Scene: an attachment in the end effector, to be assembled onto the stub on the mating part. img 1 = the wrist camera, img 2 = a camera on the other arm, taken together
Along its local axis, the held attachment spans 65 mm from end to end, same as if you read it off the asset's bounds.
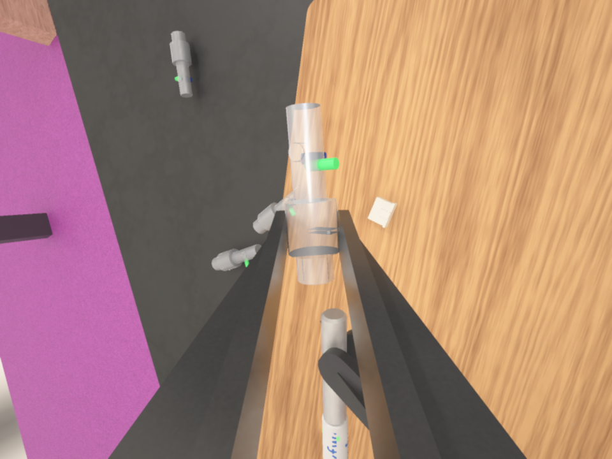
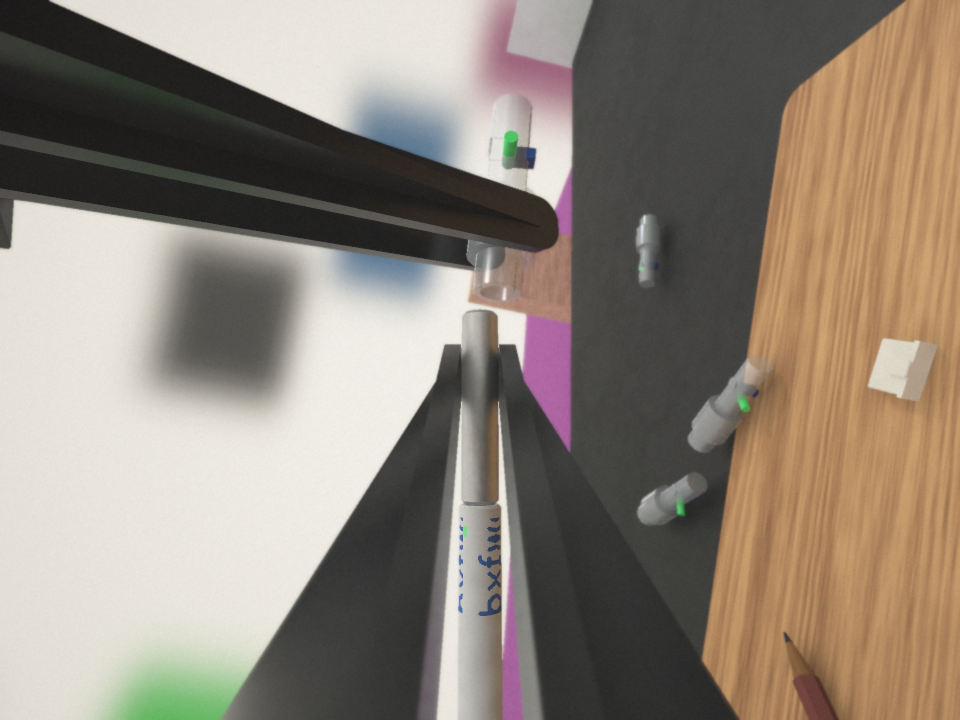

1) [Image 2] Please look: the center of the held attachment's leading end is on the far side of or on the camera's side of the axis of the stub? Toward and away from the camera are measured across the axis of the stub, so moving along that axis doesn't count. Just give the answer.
far side

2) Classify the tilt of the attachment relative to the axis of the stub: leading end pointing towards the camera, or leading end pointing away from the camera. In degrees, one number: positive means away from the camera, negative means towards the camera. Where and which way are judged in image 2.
-7

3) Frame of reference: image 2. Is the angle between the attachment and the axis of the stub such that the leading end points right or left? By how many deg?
5° left

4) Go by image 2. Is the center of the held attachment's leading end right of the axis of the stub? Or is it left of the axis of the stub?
right

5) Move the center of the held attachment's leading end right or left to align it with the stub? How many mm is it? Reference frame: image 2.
4.8 mm left

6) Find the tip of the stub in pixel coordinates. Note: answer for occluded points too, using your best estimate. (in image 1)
(333, 313)

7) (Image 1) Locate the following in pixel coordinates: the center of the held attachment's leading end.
(316, 279)

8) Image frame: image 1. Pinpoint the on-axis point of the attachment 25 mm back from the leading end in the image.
(311, 216)

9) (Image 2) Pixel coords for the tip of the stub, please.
(480, 312)

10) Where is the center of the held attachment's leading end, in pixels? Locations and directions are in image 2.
(497, 293)

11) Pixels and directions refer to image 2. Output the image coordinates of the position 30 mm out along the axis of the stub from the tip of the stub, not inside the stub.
(480, 207)

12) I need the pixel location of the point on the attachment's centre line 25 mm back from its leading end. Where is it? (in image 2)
(503, 217)

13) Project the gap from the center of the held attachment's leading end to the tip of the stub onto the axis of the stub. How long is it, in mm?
8.8 mm

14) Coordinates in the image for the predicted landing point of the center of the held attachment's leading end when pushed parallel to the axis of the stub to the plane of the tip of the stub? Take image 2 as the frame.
(497, 322)

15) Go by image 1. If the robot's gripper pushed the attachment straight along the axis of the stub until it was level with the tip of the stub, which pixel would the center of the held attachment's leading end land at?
(316, 298)

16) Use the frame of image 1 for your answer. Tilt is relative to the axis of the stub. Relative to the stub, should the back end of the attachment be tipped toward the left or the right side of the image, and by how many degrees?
Toward the right side, 3 degrees

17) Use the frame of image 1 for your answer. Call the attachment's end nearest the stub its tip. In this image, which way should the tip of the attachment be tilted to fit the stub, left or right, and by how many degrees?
Left, 3 degrees
